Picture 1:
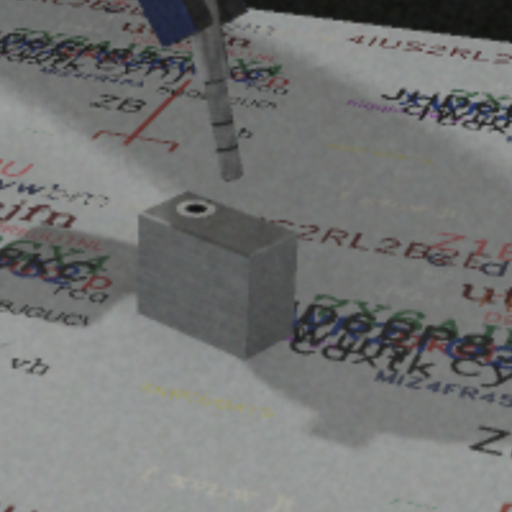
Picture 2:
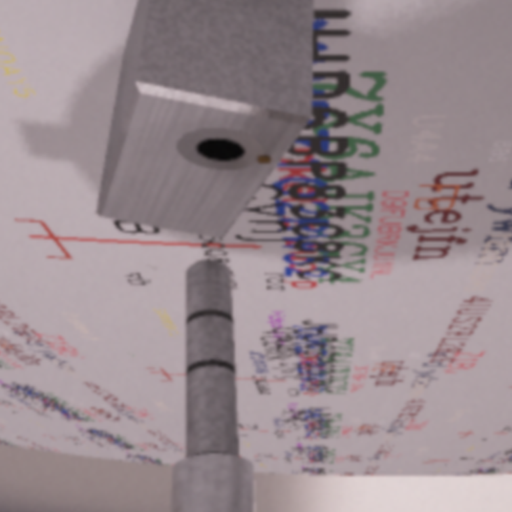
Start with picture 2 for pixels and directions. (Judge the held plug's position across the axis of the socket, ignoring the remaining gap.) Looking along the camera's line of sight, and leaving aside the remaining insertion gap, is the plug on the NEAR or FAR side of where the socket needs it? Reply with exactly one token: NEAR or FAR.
FAR

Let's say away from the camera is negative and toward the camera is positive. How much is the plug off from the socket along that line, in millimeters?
-12 mm

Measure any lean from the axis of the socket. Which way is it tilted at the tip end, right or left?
left

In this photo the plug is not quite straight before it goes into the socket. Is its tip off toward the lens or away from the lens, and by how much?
Away from the lens, 17°

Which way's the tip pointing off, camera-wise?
Away from the camera.
